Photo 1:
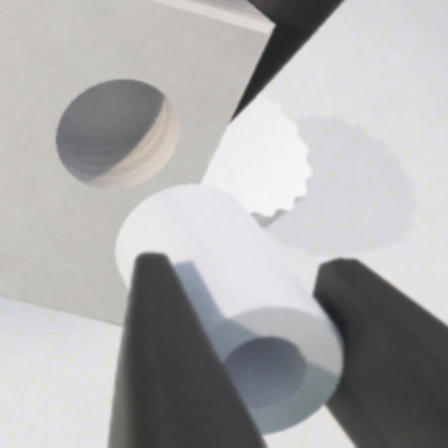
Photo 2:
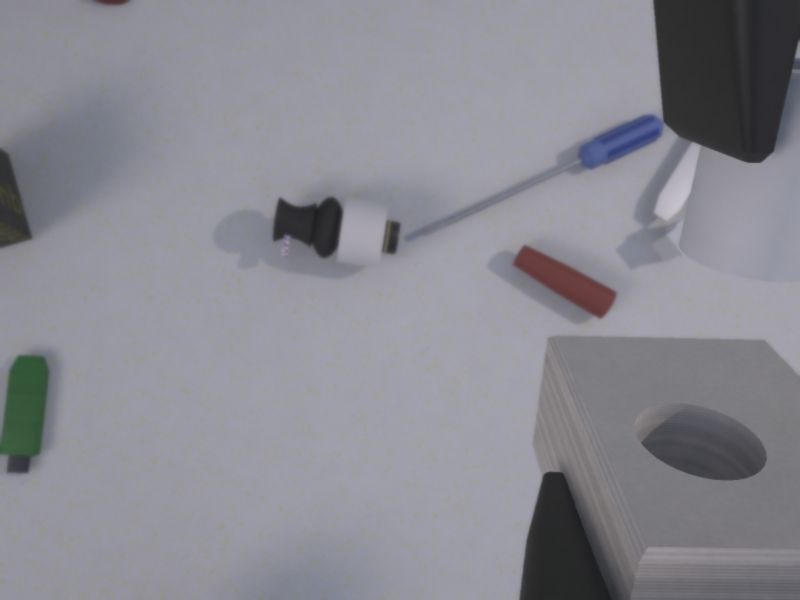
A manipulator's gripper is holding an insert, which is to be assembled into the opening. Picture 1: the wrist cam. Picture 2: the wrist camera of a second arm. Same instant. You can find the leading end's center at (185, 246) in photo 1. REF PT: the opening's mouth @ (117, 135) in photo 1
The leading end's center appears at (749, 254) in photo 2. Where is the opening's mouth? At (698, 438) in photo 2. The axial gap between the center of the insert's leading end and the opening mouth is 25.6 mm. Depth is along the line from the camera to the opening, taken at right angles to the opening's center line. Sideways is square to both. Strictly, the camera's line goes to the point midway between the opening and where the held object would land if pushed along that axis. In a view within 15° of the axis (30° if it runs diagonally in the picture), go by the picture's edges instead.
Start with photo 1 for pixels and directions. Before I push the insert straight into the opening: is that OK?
Yes. It's lined up and straight, so push it straight in.
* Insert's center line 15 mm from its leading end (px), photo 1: (240, 335)
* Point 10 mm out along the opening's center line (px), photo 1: (141, 173)
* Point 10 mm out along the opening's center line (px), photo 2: (716, 372)
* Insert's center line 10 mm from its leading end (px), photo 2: (772, 167)
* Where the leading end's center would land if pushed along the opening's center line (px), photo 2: (698, 438)
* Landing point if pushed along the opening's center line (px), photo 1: (117, 135)
